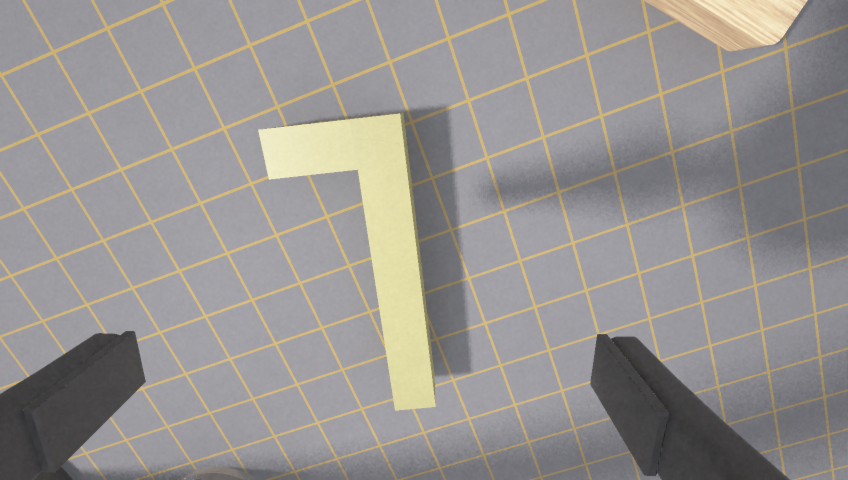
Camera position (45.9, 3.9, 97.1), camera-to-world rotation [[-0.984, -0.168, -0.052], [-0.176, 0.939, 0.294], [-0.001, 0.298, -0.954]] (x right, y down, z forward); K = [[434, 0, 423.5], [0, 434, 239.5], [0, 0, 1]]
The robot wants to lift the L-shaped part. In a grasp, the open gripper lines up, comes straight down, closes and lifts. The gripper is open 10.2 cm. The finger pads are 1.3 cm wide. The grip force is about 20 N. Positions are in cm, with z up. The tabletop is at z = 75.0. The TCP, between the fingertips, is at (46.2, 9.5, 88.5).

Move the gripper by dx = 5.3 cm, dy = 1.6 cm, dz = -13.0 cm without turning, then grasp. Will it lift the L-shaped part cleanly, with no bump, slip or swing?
No.

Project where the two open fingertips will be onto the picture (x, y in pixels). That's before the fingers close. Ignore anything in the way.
(194, 227) and (391, 228)
